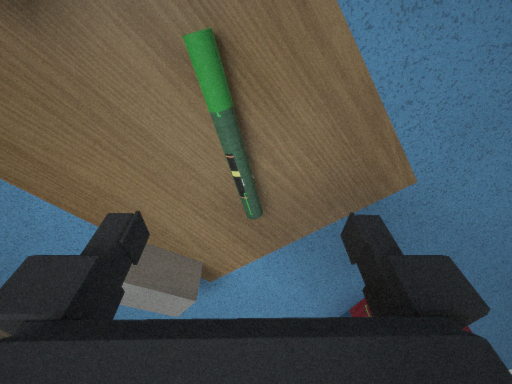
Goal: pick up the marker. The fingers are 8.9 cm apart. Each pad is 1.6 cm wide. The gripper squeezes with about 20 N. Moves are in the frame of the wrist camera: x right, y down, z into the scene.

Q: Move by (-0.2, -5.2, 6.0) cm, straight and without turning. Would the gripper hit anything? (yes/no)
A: no

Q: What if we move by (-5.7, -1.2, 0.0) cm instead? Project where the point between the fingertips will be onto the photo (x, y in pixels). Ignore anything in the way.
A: (120, 197)

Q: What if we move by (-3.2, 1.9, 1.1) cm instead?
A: (183, 257)
